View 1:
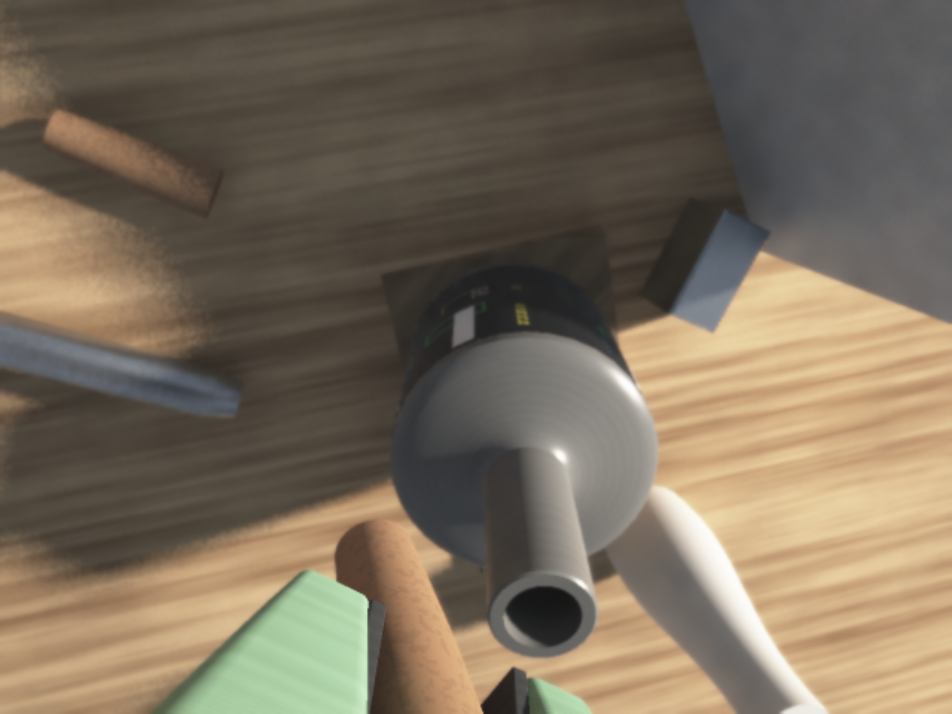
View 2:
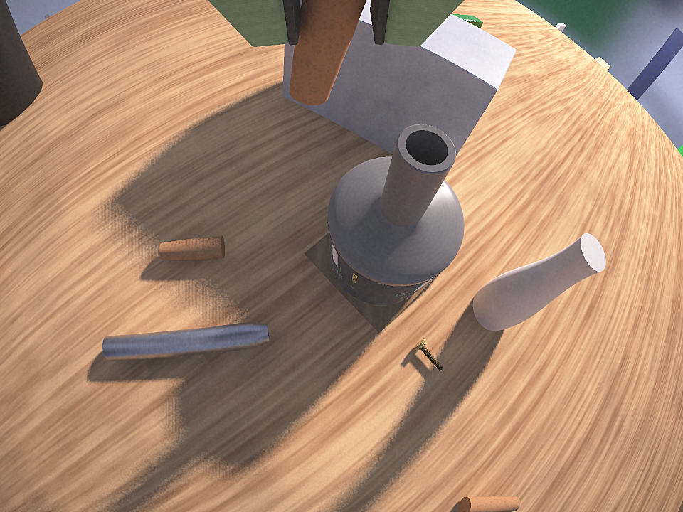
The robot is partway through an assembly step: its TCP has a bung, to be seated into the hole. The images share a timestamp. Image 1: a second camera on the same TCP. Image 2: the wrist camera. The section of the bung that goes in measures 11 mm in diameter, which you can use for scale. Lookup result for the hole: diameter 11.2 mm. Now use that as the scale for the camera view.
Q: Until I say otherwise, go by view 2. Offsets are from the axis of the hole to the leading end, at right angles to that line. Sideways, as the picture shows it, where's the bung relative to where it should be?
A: Too far left

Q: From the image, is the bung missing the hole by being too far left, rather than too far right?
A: Yes

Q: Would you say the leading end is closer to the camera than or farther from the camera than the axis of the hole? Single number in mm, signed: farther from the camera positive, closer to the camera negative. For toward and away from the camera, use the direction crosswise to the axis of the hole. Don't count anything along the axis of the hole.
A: 1.3

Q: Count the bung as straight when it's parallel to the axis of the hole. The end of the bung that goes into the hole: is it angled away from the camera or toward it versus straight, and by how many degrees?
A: Toward the camera, 10°

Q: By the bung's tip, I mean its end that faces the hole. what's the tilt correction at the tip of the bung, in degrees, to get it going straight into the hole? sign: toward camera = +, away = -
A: -10°

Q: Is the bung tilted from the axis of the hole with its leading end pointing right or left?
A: left

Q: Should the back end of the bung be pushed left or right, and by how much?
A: Left, 13°
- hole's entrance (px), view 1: (543, 617)
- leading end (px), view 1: (373, 551)
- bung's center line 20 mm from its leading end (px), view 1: (407, 684)
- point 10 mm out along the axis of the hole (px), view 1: (549, 671)
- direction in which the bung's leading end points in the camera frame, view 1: [-0.28, -0.38, 0.88]
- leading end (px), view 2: (309, 93)
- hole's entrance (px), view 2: (427, 147)
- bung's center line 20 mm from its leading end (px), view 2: (329, 15)
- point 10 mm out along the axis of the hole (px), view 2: (437, 122)
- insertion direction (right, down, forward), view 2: [-0.01, 0.29, 0.96]
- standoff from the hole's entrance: 12.1 mm
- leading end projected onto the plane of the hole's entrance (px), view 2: (312, 126)
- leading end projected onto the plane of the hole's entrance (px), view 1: (385, 494)
